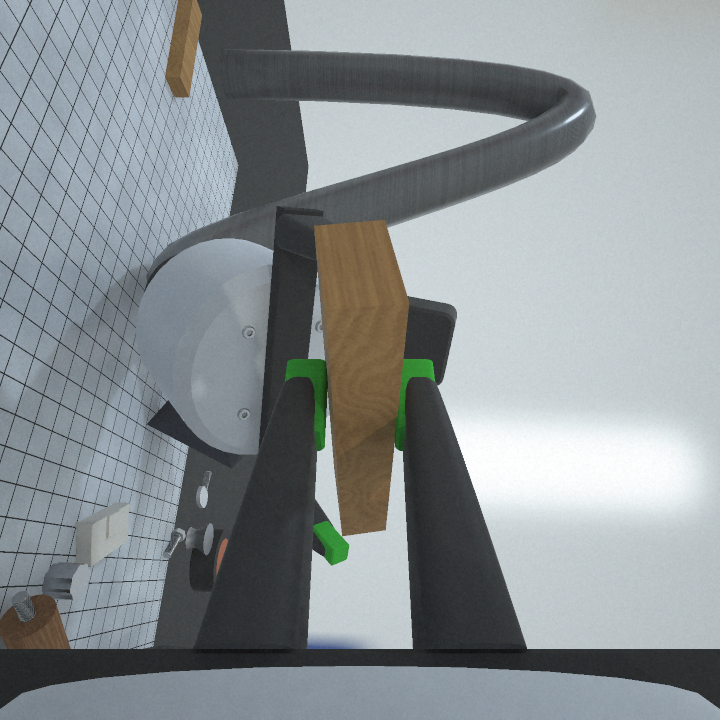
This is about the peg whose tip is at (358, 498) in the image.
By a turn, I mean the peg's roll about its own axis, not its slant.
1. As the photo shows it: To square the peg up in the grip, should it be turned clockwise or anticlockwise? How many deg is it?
8 deg clockwise
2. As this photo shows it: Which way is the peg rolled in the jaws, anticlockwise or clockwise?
anticlockwise
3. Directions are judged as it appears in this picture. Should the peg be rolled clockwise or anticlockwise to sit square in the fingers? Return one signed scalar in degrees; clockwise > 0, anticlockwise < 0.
8
